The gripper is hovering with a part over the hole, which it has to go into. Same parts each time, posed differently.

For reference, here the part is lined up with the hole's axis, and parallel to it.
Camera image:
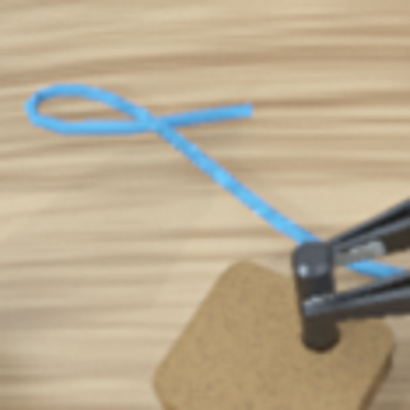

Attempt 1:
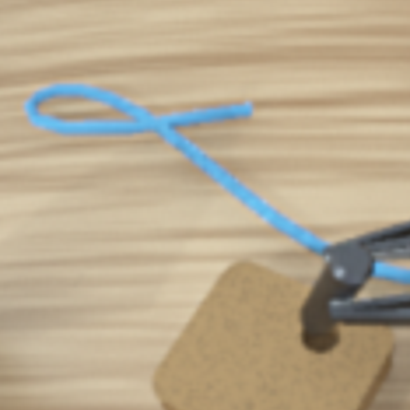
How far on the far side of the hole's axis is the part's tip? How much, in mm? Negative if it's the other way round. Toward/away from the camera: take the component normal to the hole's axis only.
-1.3
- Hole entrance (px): (320, 335)
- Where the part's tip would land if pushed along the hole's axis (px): (319, 340)

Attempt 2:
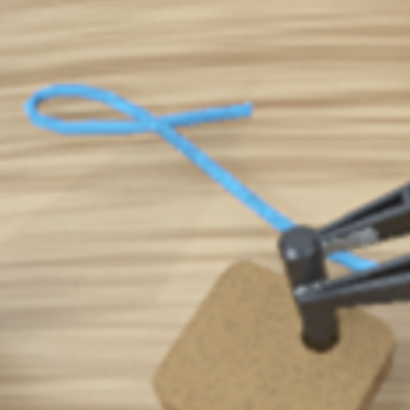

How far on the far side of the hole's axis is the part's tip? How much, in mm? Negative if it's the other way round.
1.4
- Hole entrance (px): (320, 335)
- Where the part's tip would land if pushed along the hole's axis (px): (322, 329)

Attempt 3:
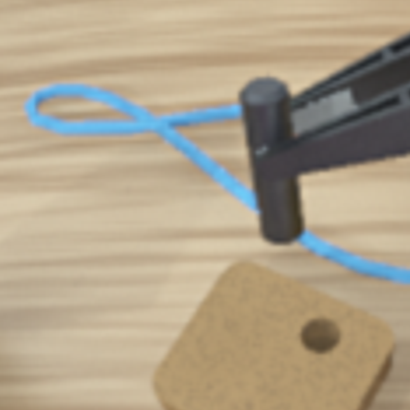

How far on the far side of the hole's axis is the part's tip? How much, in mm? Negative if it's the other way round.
1.4
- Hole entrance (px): (320, 335)
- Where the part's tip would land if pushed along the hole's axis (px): (299, 333)
